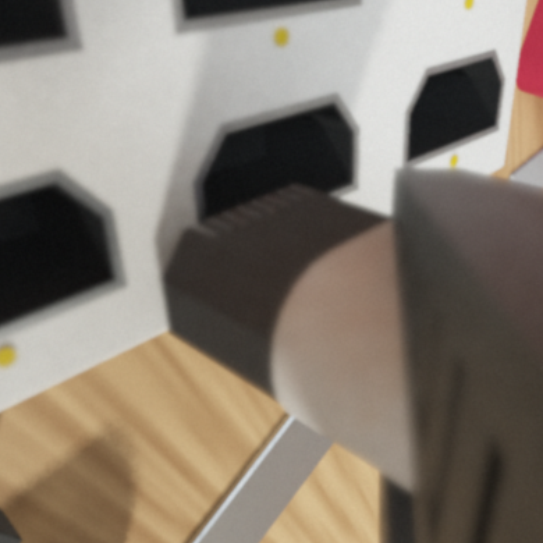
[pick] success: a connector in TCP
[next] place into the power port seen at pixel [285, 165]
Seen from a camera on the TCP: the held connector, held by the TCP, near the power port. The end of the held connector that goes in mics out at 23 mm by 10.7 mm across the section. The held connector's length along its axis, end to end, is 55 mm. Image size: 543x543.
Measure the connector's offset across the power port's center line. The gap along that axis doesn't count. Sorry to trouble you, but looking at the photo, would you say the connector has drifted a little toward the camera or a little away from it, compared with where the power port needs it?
toward
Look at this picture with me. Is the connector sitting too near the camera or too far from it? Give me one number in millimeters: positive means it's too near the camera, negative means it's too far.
+3.0 mm
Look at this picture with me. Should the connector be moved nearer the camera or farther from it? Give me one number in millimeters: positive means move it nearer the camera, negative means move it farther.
-3.0 mm
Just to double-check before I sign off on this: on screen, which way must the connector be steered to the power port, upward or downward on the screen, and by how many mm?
Upward, 10.4 mm
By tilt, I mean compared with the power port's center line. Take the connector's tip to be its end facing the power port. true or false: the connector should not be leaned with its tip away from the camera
false
